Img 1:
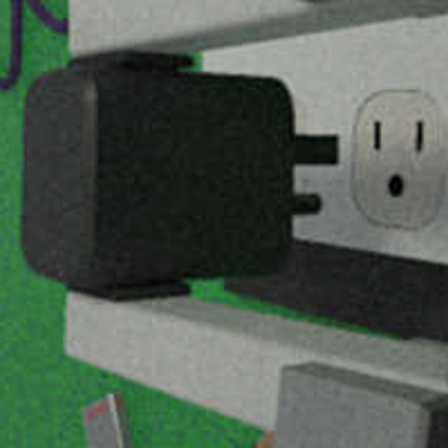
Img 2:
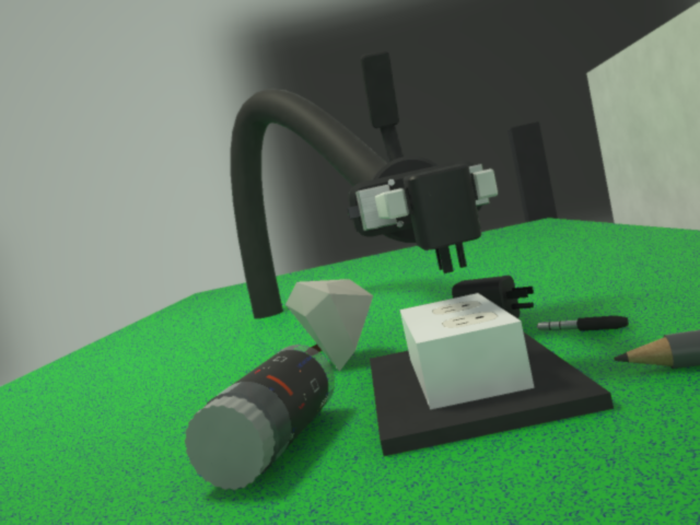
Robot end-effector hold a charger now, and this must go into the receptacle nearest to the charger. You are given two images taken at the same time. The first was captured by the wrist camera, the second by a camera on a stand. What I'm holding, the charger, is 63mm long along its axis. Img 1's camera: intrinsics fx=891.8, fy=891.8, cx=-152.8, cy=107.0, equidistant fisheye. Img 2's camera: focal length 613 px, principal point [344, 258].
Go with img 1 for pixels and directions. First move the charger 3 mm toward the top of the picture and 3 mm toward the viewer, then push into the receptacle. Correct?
No. Swing the charger's back end 5° toward the viewer, pivoting on its leading end. Roll it 3° clockwise, as seen from its back end. Then make that move, and push it straight in.

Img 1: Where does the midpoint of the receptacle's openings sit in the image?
[397, 159]

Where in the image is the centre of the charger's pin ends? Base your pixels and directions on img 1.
[317, 175]

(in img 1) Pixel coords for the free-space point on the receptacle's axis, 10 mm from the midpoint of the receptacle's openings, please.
[369, 159]

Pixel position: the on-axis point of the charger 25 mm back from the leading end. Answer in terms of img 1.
[223, 175]

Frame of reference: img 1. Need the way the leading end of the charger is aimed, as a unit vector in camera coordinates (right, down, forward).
[0.98, 0.04, 0.19]

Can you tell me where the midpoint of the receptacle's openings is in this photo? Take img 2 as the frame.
[456, 307]

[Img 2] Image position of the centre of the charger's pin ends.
[454, 269]

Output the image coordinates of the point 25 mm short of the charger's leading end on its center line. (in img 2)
[446, 230]

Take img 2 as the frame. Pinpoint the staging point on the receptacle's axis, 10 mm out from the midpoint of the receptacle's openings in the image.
[453, 292]

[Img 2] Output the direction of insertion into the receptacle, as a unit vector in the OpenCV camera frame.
[0.21, 0.97, 0.07]

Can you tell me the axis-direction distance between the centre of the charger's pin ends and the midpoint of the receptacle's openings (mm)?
25 mm

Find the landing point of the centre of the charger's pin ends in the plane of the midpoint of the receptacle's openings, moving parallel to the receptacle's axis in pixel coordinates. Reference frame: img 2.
[462, 307]

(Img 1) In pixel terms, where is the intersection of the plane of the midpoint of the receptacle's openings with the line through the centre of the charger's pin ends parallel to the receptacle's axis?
[388, 173]
